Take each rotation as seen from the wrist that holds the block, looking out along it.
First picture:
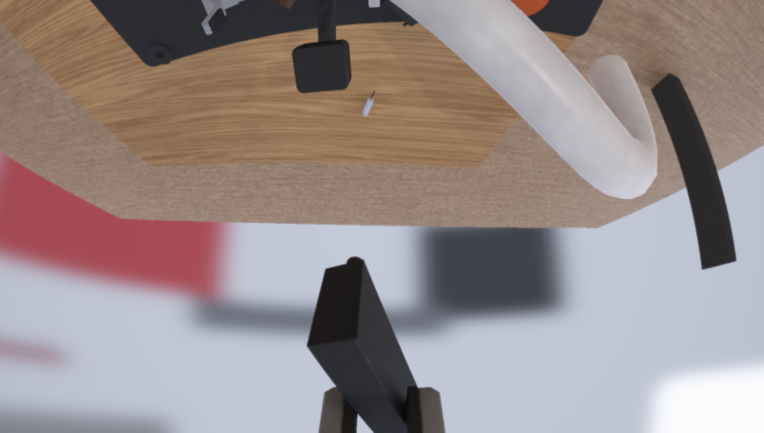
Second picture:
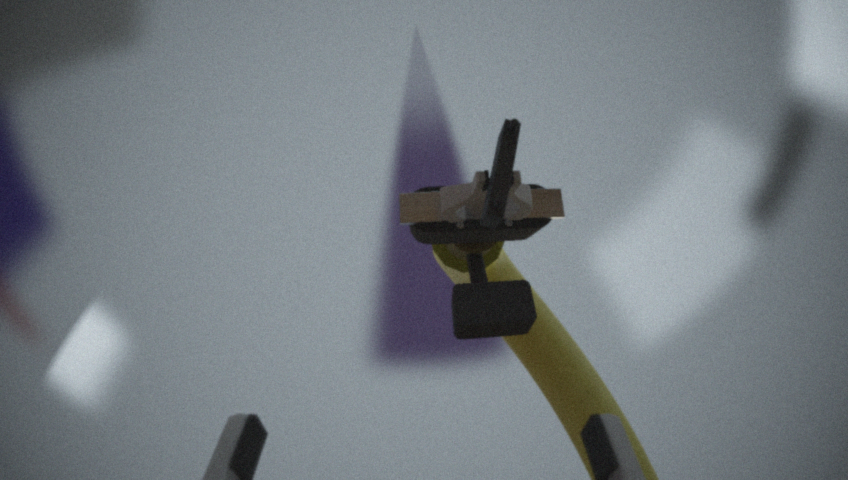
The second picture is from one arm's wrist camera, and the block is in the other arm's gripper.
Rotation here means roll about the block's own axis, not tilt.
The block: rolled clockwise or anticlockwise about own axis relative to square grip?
anticlockwise
